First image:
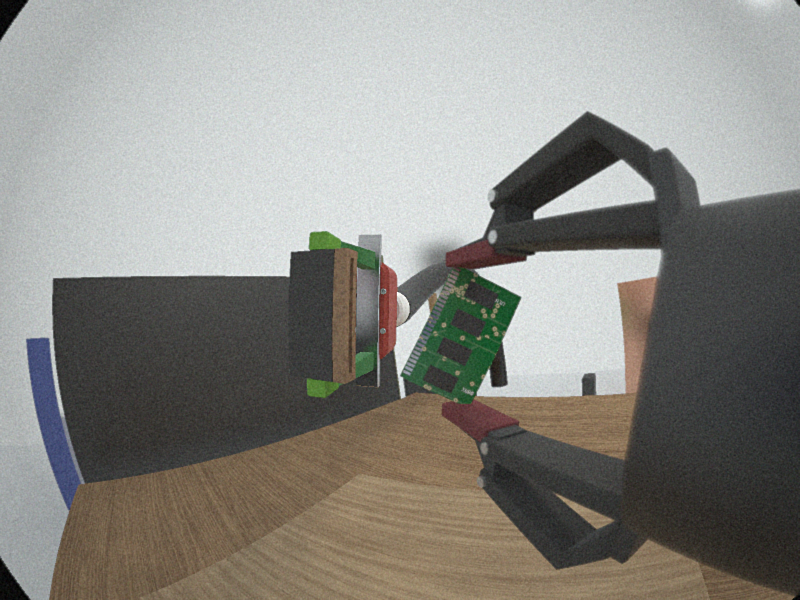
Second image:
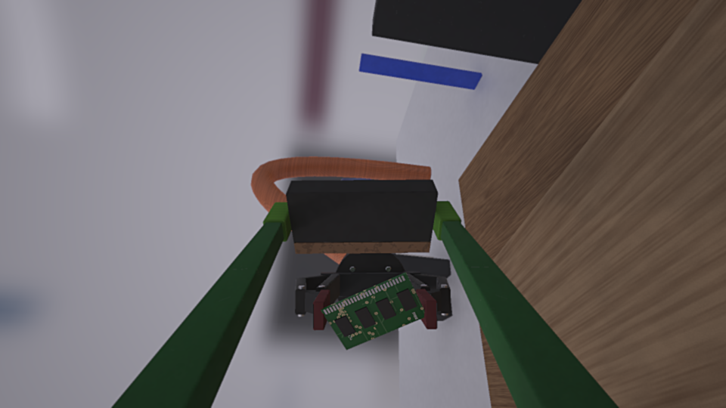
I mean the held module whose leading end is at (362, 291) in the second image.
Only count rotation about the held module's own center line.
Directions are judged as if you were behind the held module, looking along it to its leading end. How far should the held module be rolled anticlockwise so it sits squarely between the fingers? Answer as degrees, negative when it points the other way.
4
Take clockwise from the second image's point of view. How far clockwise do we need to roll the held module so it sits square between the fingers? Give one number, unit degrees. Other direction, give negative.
4
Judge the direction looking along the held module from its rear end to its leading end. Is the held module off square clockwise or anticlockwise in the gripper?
clockwise
